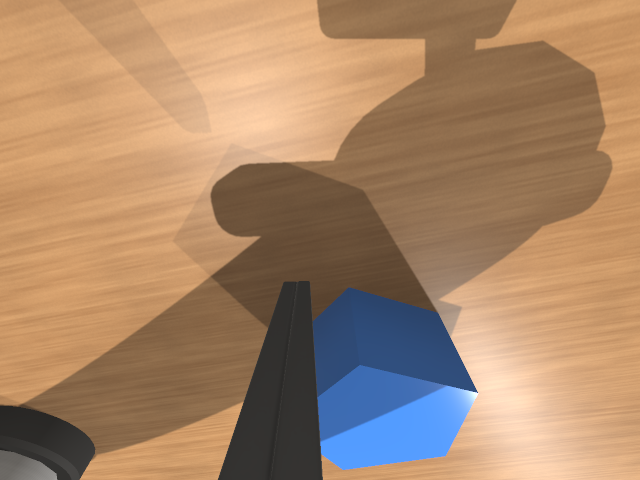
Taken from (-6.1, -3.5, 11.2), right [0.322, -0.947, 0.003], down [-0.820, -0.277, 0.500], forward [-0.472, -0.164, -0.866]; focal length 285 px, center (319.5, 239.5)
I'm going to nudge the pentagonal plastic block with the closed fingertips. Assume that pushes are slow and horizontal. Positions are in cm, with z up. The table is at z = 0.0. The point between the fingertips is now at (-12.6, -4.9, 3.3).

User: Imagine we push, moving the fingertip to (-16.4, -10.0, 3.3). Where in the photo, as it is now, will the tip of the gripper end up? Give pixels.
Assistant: (382, 382)

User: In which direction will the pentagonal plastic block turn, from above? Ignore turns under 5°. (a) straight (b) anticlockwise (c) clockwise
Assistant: c

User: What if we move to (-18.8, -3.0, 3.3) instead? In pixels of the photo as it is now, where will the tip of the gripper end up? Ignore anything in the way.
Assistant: (217, 382)

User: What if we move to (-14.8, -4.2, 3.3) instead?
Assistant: (263, 327)

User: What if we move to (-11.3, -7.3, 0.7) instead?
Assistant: (363, 242)

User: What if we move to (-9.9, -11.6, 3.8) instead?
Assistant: (511, 290)

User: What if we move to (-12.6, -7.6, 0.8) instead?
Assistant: (358, 269)

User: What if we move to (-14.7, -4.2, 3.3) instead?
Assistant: (263, 326)
